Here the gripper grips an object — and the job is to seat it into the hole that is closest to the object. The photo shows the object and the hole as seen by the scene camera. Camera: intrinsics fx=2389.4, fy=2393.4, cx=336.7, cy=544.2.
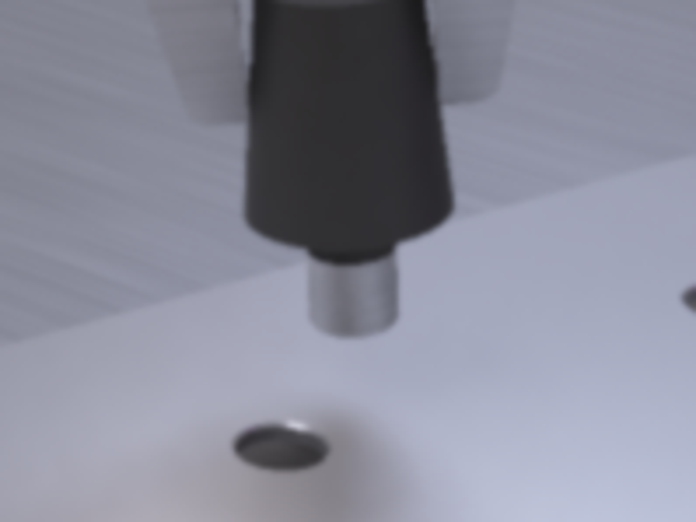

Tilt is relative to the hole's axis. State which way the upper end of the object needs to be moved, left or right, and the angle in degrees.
Right, 5.5 degrees

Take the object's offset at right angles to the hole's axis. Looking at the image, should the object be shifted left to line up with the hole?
Yes

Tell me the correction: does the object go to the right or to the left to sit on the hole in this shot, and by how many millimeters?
To the left, 7.5 millimeters

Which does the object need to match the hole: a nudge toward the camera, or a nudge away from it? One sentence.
It needs a nudge toward the camera.
